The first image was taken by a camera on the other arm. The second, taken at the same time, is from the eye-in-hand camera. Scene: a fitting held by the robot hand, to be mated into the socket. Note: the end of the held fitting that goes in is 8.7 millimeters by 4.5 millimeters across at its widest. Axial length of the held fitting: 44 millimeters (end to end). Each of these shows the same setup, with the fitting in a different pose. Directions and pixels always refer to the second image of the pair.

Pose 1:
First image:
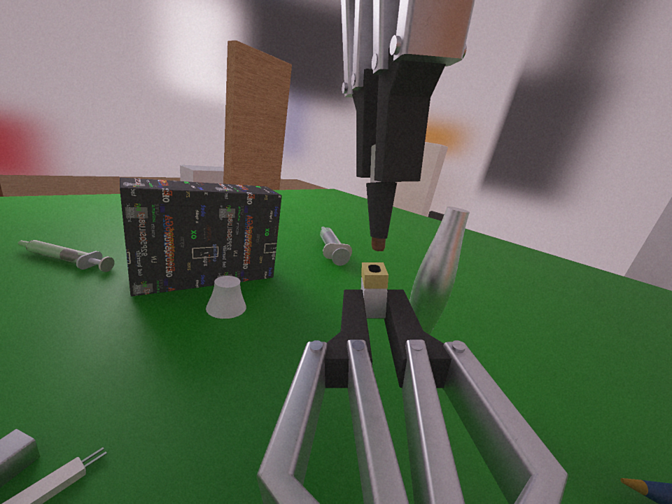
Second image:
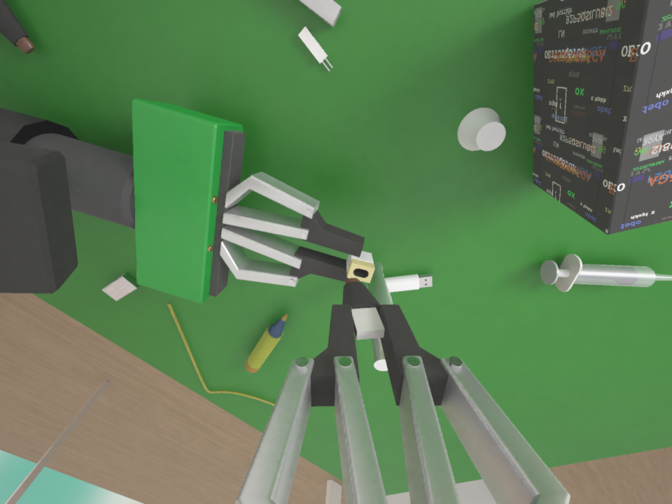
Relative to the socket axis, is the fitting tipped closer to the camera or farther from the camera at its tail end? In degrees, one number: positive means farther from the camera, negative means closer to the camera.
4
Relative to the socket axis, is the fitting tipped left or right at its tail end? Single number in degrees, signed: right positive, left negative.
8
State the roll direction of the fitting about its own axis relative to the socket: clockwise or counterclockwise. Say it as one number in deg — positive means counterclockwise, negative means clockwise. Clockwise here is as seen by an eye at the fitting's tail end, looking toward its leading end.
14
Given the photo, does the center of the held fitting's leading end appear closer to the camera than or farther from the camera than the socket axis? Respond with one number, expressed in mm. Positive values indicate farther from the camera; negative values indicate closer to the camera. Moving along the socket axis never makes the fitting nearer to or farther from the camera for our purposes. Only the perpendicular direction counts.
-2
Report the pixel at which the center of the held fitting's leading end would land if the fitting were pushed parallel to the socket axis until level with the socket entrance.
[351, 271]

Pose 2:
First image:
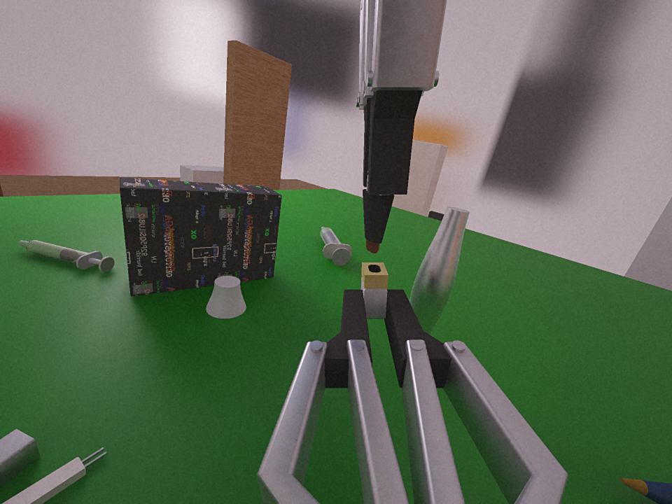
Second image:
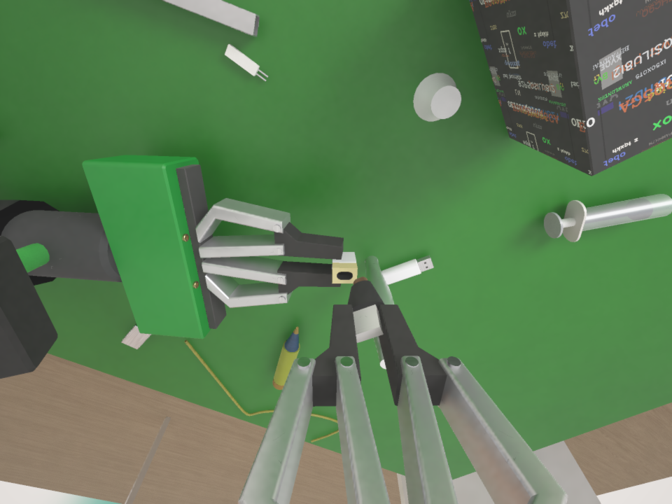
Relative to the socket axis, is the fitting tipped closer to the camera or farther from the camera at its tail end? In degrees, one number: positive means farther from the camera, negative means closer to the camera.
3
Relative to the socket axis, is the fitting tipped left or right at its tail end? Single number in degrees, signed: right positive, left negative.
-1
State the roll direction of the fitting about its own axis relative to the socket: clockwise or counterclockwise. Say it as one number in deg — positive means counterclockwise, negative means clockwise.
25
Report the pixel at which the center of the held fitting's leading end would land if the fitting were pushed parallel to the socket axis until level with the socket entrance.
[359, 275]

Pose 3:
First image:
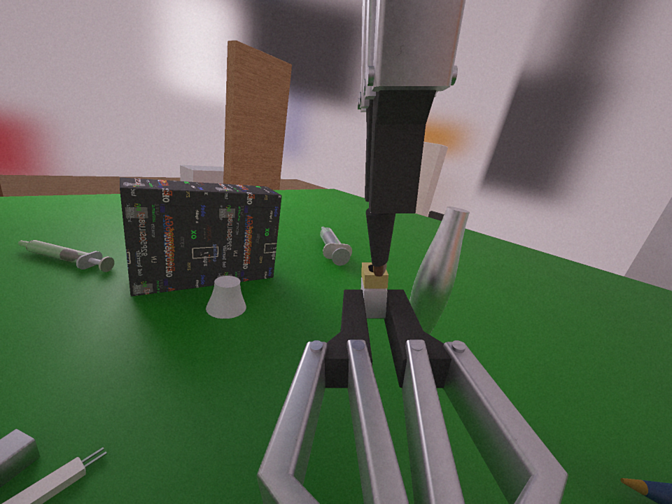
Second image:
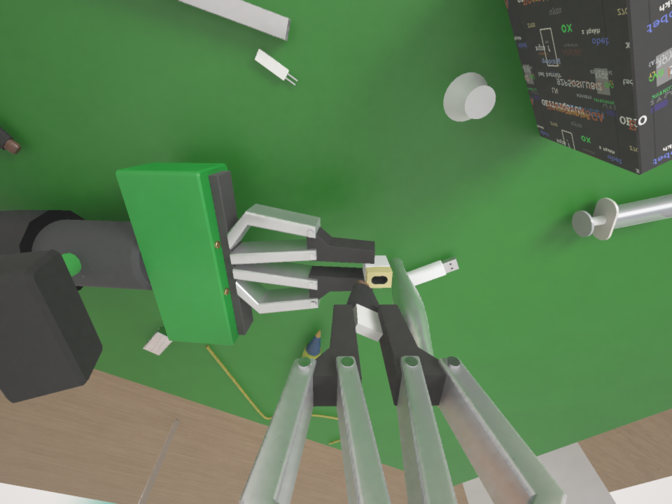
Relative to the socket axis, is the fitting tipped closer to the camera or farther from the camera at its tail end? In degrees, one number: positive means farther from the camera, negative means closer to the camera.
-3
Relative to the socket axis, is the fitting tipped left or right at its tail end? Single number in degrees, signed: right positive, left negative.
-2
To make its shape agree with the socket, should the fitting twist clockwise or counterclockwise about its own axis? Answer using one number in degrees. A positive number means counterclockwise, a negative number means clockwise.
26
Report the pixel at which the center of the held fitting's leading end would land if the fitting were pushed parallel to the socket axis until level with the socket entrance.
[361, 281]

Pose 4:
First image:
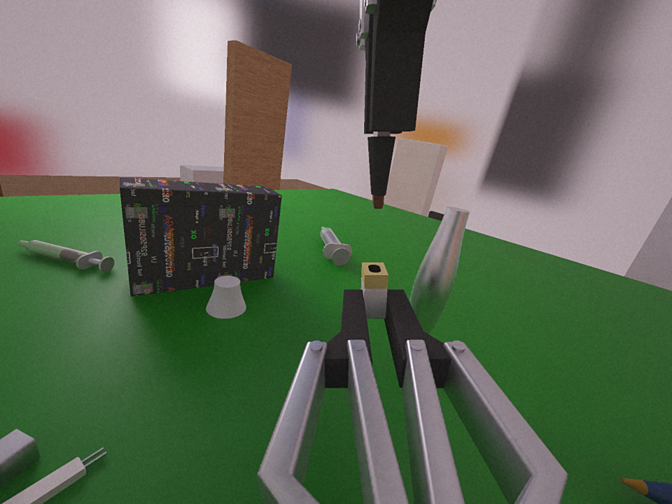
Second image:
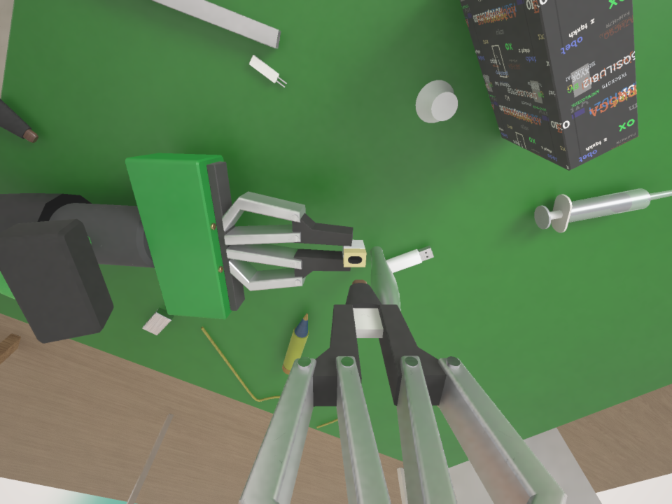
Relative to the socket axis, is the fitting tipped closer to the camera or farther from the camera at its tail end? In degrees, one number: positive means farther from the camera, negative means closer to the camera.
0
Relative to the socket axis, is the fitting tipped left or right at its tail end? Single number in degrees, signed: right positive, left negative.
0
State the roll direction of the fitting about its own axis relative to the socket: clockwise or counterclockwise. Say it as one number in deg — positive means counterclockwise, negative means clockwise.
0
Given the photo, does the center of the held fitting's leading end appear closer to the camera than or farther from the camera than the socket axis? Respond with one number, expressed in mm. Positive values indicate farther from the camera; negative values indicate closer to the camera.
0
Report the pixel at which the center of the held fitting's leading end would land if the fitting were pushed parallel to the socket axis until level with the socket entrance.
[355, 259]
